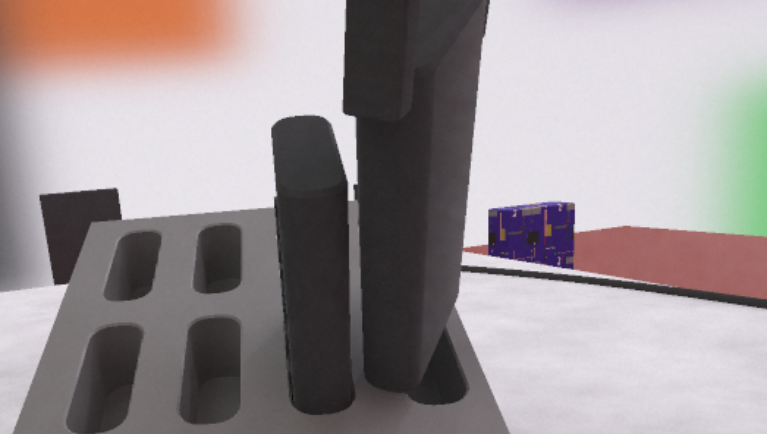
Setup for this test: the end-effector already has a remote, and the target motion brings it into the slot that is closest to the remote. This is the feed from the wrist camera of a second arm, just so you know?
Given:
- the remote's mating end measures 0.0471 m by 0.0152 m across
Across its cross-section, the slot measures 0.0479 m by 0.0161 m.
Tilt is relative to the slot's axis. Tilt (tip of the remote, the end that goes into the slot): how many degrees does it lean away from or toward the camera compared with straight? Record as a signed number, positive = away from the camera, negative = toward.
8°

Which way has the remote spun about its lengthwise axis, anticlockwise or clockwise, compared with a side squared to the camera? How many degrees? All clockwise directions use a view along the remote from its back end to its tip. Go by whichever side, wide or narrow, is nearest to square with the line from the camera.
16° clockwise

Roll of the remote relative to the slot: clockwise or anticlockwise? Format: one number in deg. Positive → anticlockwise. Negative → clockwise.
-29

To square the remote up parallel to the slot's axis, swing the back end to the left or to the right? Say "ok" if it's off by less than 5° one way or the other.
ok
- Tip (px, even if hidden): (413, 333)
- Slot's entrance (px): (421, 346)
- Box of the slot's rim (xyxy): [384, 299, 465, 403]
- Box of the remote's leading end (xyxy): [370, 282, 453, 391]
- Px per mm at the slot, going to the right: 3.6
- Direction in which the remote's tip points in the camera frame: [0.10, 0.70, 0.70]
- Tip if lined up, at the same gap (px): (422, 333)
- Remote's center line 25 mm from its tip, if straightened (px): (417, 254)
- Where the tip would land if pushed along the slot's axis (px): (412, 346)
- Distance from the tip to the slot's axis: 2.6 mm
